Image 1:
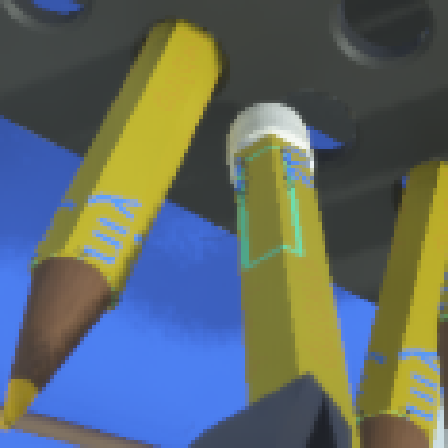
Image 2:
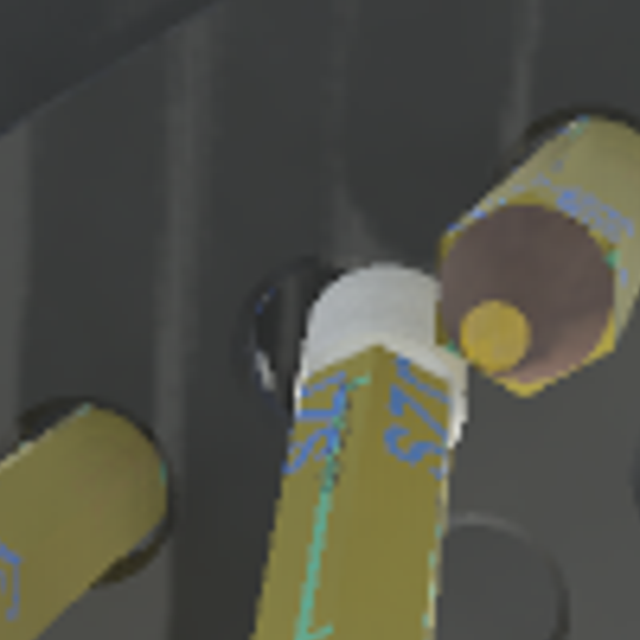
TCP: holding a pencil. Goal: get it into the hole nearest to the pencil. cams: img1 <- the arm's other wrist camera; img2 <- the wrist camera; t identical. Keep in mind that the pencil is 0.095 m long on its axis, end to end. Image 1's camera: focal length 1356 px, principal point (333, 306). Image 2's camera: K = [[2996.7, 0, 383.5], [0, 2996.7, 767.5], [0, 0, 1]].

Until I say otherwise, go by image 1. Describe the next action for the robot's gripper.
Swing the pencil's back end 10° to the left and 18° away from the viewer, pivoting on its leading end. Shift the pencil 4.5 mm to the right and 1.0 mm away from the viewer. Then slide it straight in.
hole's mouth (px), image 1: (312, 132)
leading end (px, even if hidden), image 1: (267, 137)
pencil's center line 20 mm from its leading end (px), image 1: (276, 214)
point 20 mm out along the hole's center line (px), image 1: (275, 244)
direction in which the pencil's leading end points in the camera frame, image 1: [-0.08, -0.48, 0.87]
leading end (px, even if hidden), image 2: (389, 331)
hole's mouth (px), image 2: (329, 354)
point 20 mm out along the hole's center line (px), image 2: (267, 411)
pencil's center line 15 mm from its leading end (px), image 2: (369, 472)
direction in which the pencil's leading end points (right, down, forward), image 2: [0.07, -0.59, 0.80]
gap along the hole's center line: 5.1 mm
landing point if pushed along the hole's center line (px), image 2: (402, 318)
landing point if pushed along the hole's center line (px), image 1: (277, 111)
